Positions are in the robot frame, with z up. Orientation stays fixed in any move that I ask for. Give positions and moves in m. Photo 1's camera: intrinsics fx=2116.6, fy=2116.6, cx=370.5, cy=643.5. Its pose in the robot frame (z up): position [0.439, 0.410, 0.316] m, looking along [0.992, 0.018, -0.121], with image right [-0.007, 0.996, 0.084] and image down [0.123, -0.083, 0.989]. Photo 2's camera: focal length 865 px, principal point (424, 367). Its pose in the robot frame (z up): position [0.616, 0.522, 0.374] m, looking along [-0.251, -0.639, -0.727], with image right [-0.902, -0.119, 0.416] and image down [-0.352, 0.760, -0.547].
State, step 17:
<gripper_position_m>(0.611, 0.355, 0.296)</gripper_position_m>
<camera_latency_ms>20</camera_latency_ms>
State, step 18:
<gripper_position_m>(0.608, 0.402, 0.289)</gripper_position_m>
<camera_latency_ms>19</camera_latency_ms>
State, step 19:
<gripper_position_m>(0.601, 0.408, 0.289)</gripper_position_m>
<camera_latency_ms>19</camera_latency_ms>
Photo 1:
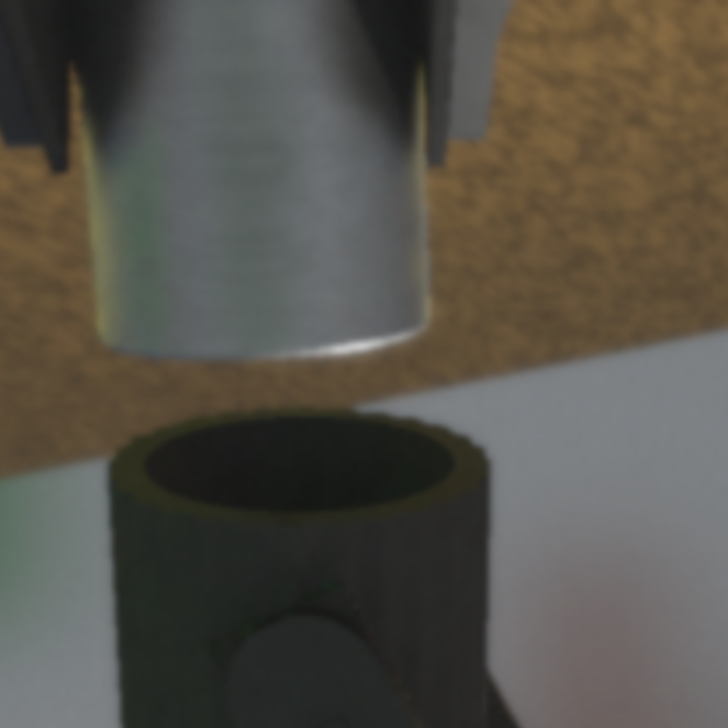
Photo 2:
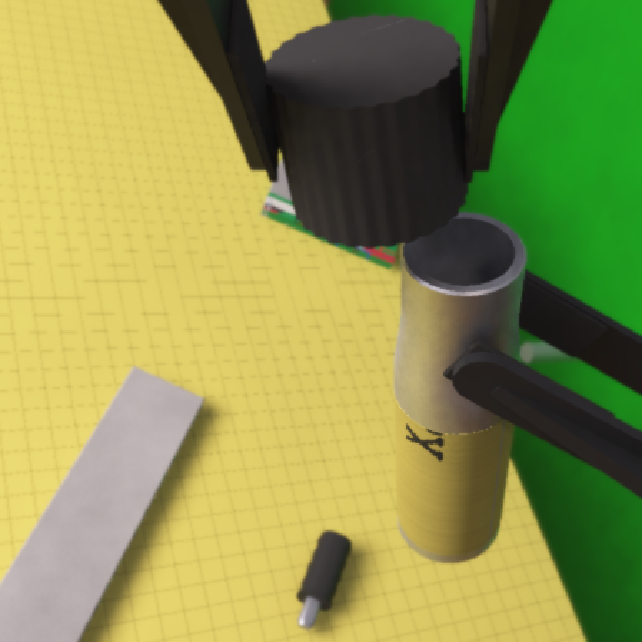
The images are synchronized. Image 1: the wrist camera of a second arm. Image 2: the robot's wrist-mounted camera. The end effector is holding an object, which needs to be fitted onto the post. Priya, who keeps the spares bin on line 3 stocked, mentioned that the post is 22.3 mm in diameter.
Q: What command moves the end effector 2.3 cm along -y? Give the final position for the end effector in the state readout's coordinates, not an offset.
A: (0.601, 0.385, 0.289)
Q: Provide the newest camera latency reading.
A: 19 ms
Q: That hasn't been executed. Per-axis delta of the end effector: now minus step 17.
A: (-0.010, 0.053, -0.007)
